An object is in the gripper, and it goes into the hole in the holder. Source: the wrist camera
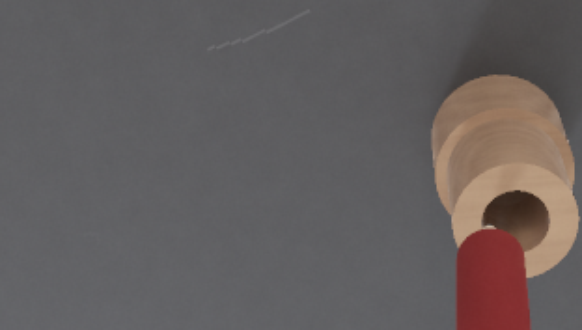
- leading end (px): (489, 226)
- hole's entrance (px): (515, 222)
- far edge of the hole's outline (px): (521, 252)
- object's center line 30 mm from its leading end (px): (492, 305)
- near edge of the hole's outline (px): (509, 191)
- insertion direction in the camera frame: [-0.06, -0.35, 0.94]
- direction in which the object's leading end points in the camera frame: [0.00, -0.33, 0.94]
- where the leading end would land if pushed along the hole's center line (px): (488, 222)

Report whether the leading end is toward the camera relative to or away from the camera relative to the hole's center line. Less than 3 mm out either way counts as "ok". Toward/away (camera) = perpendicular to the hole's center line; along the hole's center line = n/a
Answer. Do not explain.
ok

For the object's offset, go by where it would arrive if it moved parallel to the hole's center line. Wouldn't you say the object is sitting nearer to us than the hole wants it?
Yes

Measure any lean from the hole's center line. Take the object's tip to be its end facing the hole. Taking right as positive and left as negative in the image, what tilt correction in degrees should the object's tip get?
-3°

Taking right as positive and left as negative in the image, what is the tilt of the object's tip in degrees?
3°
